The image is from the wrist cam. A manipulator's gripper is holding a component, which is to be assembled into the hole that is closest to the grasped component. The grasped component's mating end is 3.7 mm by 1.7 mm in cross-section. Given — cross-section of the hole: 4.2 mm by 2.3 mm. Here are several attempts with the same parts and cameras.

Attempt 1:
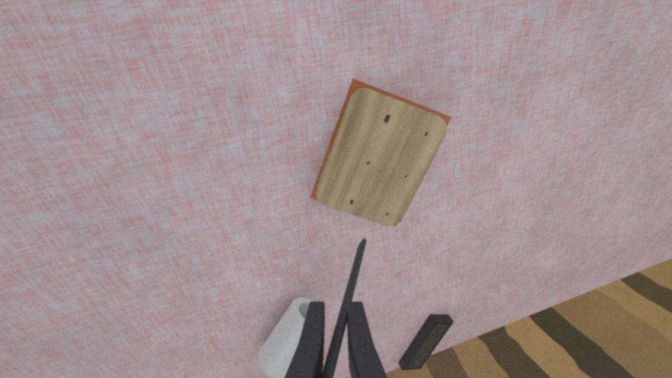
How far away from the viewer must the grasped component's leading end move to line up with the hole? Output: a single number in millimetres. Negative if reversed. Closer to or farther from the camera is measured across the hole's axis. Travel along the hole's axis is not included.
8.6

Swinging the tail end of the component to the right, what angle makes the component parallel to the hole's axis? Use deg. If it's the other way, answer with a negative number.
13

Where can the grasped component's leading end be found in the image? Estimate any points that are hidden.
(363, 239)

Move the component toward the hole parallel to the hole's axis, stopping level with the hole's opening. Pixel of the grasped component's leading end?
(355, 190)

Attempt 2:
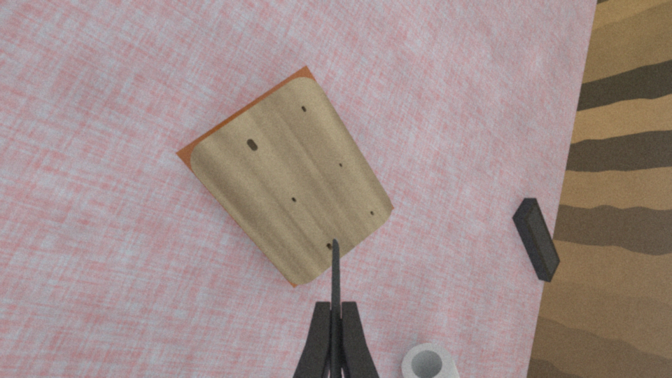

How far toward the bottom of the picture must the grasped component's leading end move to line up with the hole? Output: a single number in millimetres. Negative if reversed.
3.4

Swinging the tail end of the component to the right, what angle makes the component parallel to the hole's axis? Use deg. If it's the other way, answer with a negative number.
17

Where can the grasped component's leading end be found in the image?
(335, 240)

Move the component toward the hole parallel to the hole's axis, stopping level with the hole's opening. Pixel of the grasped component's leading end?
(335, 239)

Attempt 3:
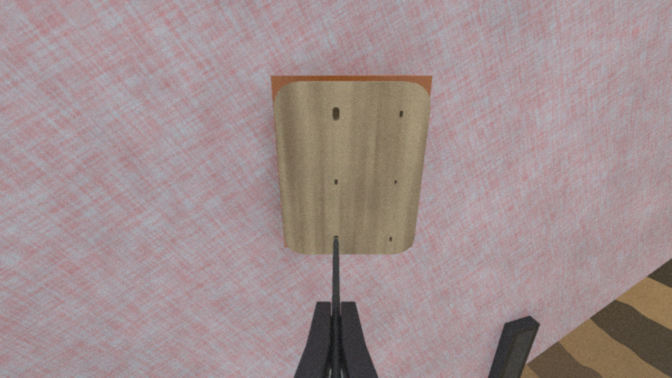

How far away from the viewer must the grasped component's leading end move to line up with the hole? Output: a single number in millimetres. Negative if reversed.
0.0

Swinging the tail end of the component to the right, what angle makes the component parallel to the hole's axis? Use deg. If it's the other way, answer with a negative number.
0

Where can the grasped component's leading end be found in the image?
(336, 240)

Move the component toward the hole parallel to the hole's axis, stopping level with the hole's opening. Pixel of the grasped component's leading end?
(336, 239)

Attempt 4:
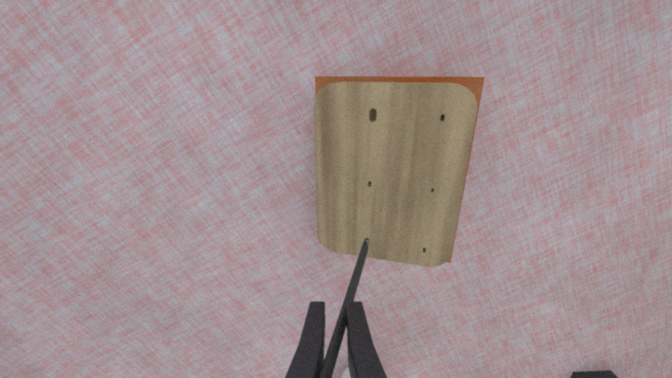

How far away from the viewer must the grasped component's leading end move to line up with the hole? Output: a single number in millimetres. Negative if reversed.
0.0

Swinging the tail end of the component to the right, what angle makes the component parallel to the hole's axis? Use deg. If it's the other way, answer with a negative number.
0

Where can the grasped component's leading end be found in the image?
(366, 242)

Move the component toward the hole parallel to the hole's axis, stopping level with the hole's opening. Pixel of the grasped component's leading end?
(367, 241)

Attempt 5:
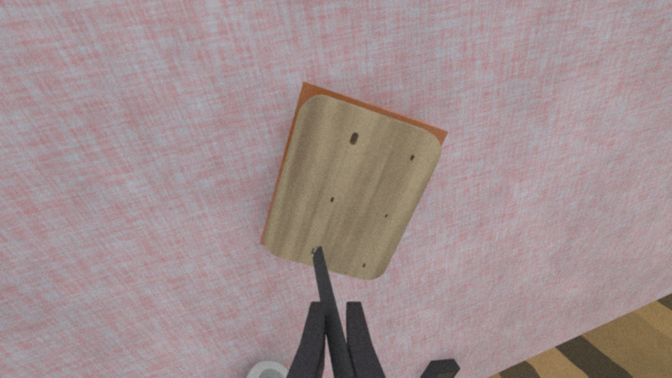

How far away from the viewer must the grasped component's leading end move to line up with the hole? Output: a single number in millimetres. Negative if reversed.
3.5

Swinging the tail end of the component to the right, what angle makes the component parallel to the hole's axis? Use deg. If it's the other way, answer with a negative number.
-9

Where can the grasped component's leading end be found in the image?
(316, 248)

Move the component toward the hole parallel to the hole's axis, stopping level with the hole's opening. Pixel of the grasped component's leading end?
(316, 246)

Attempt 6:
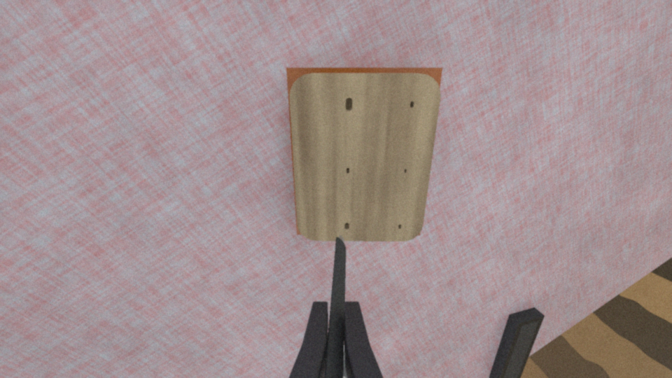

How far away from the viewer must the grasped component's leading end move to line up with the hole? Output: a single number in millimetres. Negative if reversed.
-1.6

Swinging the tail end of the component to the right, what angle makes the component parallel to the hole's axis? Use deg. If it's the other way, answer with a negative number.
2

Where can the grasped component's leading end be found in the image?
(341, 237)

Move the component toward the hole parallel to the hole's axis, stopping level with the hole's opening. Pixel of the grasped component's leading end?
(341, 228)
